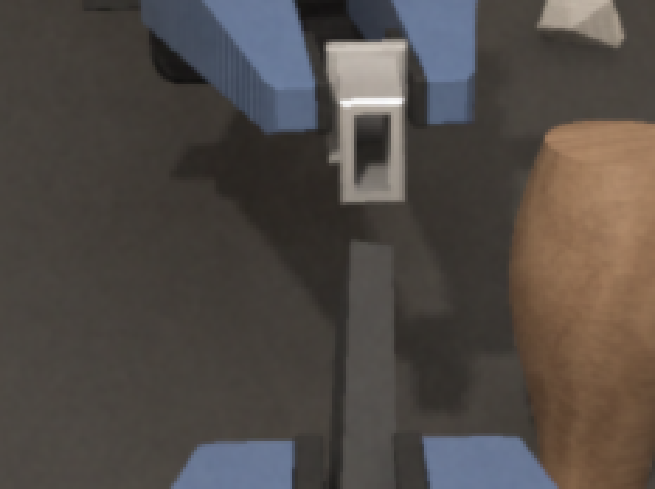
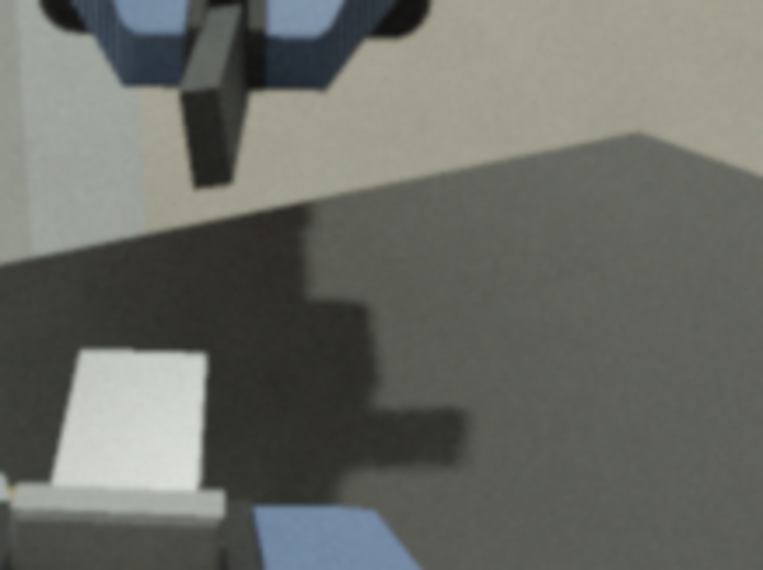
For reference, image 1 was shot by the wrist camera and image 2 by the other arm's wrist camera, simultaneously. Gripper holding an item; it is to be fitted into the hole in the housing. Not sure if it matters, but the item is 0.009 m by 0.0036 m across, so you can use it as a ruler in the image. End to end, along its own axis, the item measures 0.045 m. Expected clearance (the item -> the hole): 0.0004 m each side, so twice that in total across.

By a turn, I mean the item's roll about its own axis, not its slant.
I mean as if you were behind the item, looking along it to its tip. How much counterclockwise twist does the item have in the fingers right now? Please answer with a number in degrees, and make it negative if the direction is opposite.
-10
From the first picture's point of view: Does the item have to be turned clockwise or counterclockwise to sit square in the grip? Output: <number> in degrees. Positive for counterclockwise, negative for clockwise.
+10
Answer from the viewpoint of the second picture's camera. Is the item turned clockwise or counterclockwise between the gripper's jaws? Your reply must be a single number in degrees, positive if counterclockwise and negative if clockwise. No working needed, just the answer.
+10
